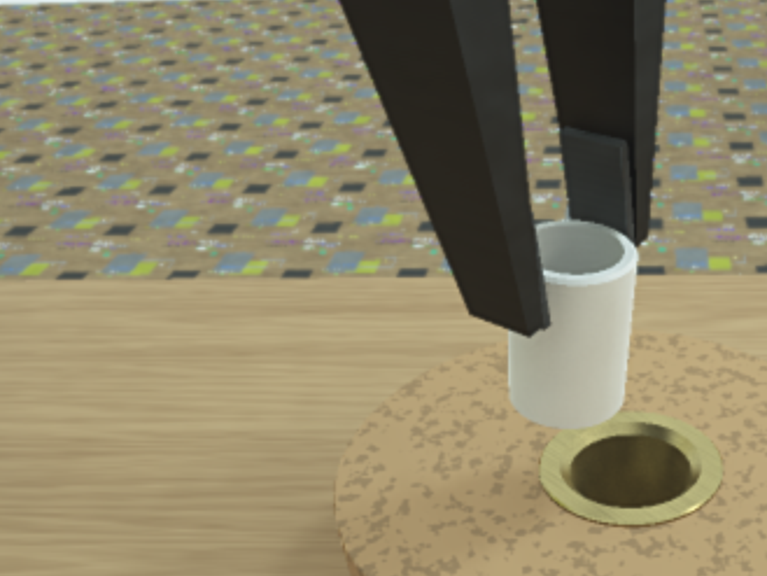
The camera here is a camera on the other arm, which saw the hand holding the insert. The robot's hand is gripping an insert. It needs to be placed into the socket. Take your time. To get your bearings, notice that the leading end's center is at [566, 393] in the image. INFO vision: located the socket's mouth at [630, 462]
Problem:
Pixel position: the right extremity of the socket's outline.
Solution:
[692, 461]
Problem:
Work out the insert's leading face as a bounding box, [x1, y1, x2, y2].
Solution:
[509, 360, 623, 428]
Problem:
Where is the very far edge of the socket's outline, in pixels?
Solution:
[628, 426]
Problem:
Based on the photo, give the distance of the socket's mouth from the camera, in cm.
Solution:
18.7 cm
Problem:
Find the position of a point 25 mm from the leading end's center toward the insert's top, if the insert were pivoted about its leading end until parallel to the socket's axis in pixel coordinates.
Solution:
[560, 270]
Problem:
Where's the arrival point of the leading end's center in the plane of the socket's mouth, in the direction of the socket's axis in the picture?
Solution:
[570, 472]
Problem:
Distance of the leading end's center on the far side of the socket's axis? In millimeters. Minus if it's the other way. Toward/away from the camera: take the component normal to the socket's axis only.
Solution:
-3
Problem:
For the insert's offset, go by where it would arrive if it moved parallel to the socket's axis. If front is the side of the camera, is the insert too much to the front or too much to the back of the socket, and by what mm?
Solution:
Too much to the front, 3 mm.
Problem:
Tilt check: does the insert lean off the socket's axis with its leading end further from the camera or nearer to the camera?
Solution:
Further
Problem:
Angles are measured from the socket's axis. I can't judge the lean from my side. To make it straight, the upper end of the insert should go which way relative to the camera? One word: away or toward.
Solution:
away
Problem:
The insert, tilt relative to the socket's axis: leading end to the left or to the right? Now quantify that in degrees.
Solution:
Left, 4 degrees
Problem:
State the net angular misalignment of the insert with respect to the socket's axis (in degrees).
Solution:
5 degrees
